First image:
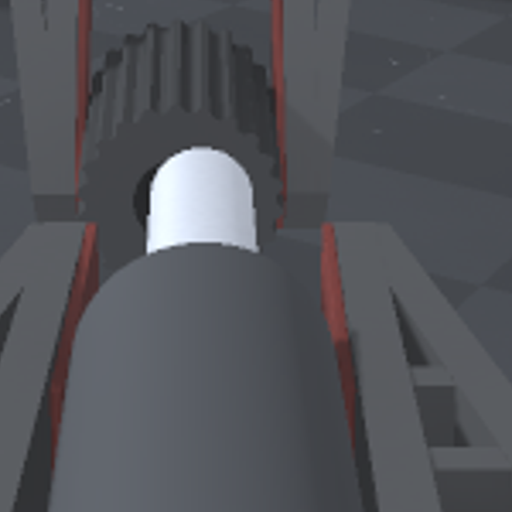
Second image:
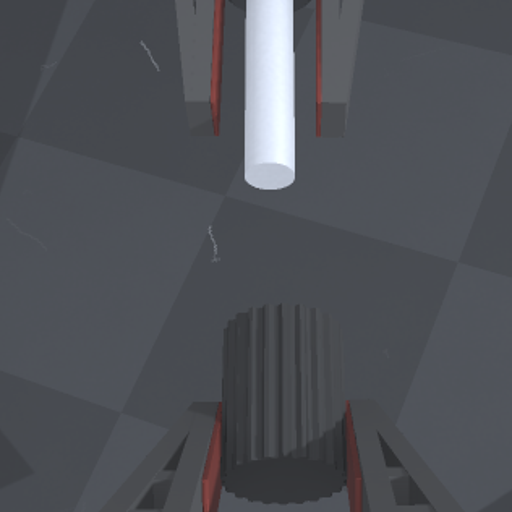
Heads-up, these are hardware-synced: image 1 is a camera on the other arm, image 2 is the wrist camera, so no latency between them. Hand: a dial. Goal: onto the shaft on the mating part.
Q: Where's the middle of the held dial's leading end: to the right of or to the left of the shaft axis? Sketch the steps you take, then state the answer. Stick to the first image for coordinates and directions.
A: Leading end at (180, 202), shaft at (201, 197)
Gap along the axis ≈ 20.0 mm
Pushed straight on, it lands at (178, 287)
Its miss has a component of 22.5 px left
Scale that way ≈ 15.2 px/mm
Offset = 22.5 / 15.2 = 1.5 mm
Answer: left
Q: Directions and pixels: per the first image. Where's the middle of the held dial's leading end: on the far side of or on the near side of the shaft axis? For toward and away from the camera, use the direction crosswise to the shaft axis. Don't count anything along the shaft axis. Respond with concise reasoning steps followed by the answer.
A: The first image: leading end at (180, 202), shaft at (201, 197)
The second image: leading end at (283, 334), shaft at (269, 176)
Let g be the gap along the axis, d the offset away from the first image's camera, and s the offset to the right in the first image
s ≈ -1.5 mm
In the first image it looks -0.3 mm out along the axis: 0.28 g - 0.96 d - 0.02 s = -0.3
In the second image it looks 20.2 mm out along the axis: 0.85 g + 0.53 d + 0.02 s = 20.2
Solving: g = 20.0 mm, d = 6.2 mm
Answer: far side
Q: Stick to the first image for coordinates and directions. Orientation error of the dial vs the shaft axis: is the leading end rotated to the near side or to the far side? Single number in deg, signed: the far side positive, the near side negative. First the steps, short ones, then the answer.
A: Leading end at (180, 202)
20 mm back along its center line: (181, 110)
If it were straight, that would be at (181, 134)
The difference has a component of 25.3 px to the near side
At about 11.7 px/mm, that's 25.3 / 11.7 = 2.2 mm
Its back end leans asin(2.2 / 20) = 6° that way, so its leading end points to the far side
Answer: 6
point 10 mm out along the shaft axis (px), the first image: (201, 157)
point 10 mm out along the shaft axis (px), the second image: (269, 243)
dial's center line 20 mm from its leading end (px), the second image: (284, 477)
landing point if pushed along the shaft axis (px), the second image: (282, 200)
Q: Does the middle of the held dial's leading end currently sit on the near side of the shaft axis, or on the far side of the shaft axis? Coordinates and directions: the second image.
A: far side
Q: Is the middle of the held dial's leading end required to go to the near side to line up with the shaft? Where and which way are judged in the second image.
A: yes
